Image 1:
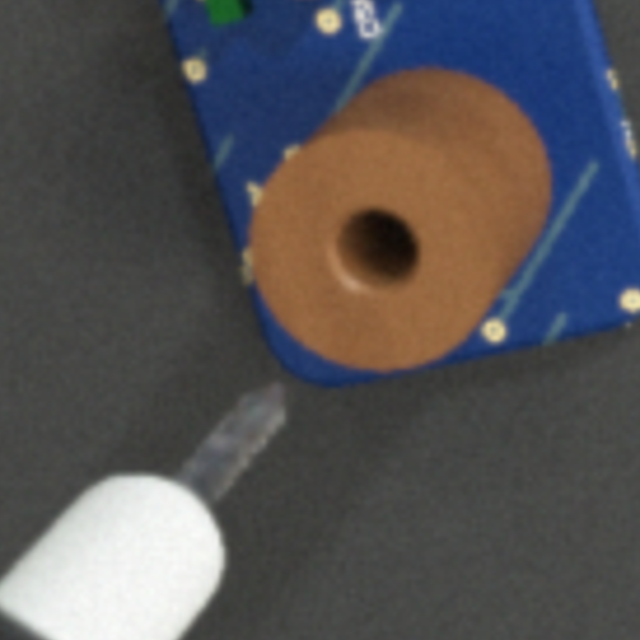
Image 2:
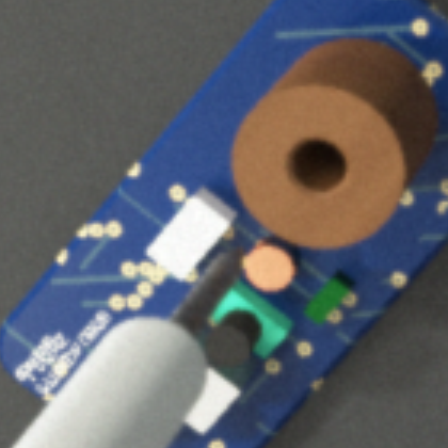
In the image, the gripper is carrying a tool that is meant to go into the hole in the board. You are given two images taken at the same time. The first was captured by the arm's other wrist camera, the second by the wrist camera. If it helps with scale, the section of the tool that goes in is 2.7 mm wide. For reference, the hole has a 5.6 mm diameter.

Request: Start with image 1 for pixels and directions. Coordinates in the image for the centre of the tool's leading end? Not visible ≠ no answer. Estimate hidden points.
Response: [283, 386]
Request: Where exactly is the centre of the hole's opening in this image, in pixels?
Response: [374, 251]
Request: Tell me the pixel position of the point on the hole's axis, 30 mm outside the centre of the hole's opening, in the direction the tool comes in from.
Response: [233, 412]
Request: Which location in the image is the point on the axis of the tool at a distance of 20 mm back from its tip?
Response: [168, 520]
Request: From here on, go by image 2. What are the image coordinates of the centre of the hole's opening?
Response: [318, 167]
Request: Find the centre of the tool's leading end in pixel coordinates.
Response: [241, 249]
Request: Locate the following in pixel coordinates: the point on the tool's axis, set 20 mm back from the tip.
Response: [169, 346]
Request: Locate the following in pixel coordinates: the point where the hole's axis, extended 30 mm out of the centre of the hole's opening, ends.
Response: [227, 287]
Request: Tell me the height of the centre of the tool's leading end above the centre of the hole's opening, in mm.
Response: 24.4
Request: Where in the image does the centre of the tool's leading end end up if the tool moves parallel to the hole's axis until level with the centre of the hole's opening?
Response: [314, 155]
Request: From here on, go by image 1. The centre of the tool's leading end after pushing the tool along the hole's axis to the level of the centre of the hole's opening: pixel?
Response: [391, 258]
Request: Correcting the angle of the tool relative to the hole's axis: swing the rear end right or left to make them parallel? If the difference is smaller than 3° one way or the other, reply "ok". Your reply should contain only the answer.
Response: ok
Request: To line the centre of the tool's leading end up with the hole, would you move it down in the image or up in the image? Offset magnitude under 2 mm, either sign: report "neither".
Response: neither
